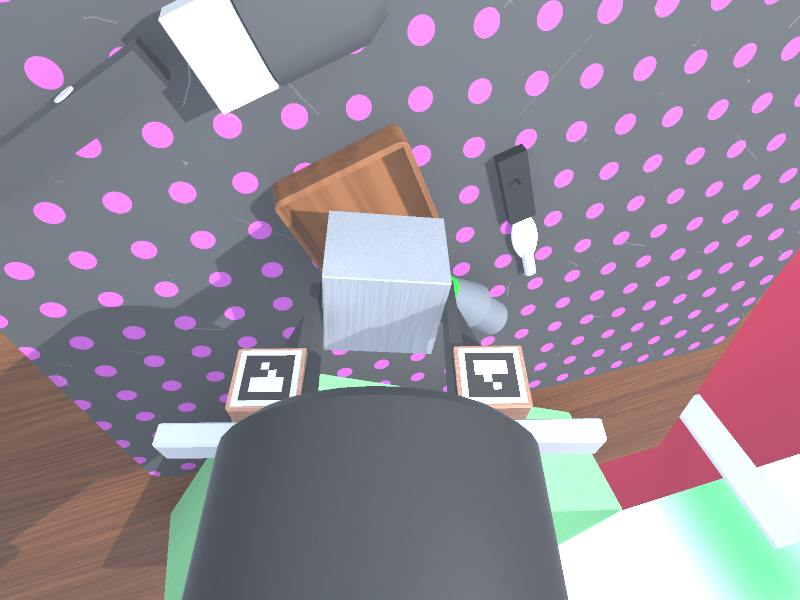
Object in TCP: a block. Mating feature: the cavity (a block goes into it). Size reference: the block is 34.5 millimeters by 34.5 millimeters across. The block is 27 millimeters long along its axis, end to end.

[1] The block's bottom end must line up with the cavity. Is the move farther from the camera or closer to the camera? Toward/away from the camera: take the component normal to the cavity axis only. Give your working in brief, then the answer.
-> Leading end at (382, 254), cavity at (368, 225)
Gap along the axis ≈ 8.8 mm
Pushed straight in, it lands at (376, 237)
Its miss has a component of 14.3 px farther from the camera
Scale that way ≈ 2.3 px/mm
Offset = 14.3 / 2.3 = 6.2 mm
Final answer: Closer

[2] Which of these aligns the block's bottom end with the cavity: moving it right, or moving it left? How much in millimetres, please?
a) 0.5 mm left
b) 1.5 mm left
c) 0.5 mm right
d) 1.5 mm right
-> b

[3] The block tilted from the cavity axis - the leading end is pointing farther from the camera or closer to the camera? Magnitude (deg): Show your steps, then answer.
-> Leading end at (382, 254)
20 mm back along its center line: (382, 301)
If it were straight, that would be at (397, 297)
The difference has a component of 0.3 px farther from the camera
At about 2.2 px/mm, that's 0.3 / 2.2 = 0.1 mm
Its rear end leans asin(0.1 / 20) = 0° that way
Final answer: 0°

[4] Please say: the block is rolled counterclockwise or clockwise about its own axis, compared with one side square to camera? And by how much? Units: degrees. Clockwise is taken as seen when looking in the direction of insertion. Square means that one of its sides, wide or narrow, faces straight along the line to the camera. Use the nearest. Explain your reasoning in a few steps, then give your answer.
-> Across its leading end, its midline runs from (329, 251) to (434, 257)
Square to the camera, that would run from (329, 254) to (434, 254)
So it's rolled about 5° clockwise
Final answer: 5° clockwise

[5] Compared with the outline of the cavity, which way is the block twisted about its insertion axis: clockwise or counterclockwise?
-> It's twisted clockwise.

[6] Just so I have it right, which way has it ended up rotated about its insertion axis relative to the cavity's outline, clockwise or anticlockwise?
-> Clockwise

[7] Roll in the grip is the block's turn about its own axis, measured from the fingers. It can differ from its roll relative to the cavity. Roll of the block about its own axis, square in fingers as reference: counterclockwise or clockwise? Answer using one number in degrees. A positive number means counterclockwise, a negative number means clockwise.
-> -7

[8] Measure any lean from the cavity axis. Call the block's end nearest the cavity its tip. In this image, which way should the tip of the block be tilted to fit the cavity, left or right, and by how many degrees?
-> Left, 13 degrees

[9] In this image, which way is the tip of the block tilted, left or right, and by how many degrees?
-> Right, 13 degrees

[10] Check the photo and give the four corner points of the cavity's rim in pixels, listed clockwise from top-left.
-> (279, 207), (403, 146), (442, 240), (340, 288)

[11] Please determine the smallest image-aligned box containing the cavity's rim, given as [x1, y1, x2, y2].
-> [279, 146, 442, 288]

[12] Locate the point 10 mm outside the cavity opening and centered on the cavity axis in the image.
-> (374, 244)

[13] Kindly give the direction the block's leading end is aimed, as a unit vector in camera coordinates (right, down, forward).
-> [-0.02, -0.77, 0.64]

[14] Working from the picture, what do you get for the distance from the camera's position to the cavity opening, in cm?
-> 15.8 cm

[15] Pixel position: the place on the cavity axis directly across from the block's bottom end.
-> (373, 242)
